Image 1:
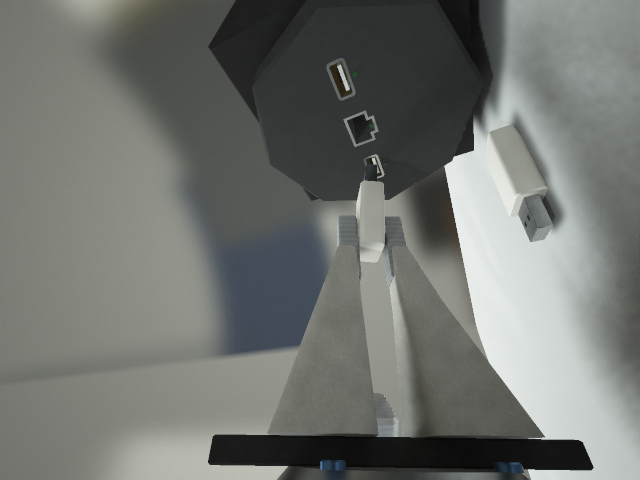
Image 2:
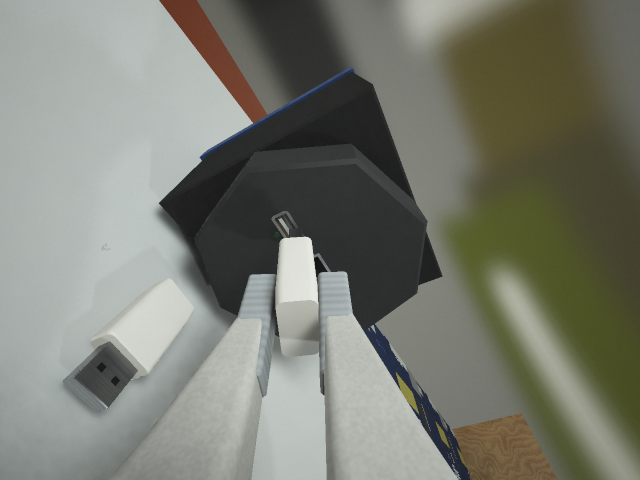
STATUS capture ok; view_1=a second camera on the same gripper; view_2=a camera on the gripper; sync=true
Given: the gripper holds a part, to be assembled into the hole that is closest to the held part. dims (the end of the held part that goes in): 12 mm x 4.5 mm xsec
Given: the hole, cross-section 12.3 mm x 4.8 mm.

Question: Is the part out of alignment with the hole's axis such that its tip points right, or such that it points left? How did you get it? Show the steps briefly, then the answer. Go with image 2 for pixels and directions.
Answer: Tip at [296, 243]
30 mm back along its center line: [298, 297]
If it were straight, that would be at [290, 307]
The difference has a component of 6.0 px right
At about 3.86 px/mm, that's 6.0 / 3.86 = 1.6 mm
Its rear end leans asin(1.6 / 30) = 3° that way, so its tip points left
Answer: Left
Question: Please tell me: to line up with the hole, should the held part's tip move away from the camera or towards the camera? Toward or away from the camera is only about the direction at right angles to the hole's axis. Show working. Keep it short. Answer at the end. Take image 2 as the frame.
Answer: Image 2: tip at [296, 243], hole at [288, 229]
Image 1: tip at [369, 173], hole at [374, 167]
Let g be the gap along the axis, d the offset away from image 2's camera, and s the offset to the right in image 2
s ≈ 3.5 mm
In image 2 it looks 4.6 mm out along the axis: 0.52 g + 0.85 d - 0.03 s = 4.6
In image 1 it looks 2.2 mm out along the axis: 0.65 g - 0.68 d - 0.34 s = 2.2
Solving: g = 6.7 mm, d = 1.4 mm
Answer: Towards
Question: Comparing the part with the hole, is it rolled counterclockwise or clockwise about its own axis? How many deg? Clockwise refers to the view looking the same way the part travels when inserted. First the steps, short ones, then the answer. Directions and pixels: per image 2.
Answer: Across its tip, its midline runs from [290, 244] to [303, 243]
Matched to the hole, that would run from [291, 246] to [302, 240]
So it's rolled about 25° clockwise
Answer: 25° clockwise
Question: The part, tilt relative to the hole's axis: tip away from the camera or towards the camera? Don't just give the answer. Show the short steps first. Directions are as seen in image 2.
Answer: Tip at [296, 243]
30 mm back along its center line: [298, 297]
If it were straight, that would be at [290, 307]
The difference has a component of 9.8 px towards the camera
At about 2.76 px/mm, that's 9.8 / 2.76 = 3.6 mm
Its rear end leans asin(3.6 / 30) = 7° that way, so its tip points away from the camera
Answer: Away
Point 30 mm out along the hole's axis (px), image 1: [381, 214]
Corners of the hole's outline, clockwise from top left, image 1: [365, 159], [375, 156], [382, 175], [372, 178]
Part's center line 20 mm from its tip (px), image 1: [369, 208]
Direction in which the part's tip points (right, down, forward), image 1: [0.09, -0.86, 0.50]
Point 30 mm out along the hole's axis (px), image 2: [280, 285]
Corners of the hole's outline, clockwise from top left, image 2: [274, 218], [285, 213], [302, 239], [291, 244]
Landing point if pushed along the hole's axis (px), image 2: [297, 233]
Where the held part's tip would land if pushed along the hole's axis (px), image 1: [368, 163]
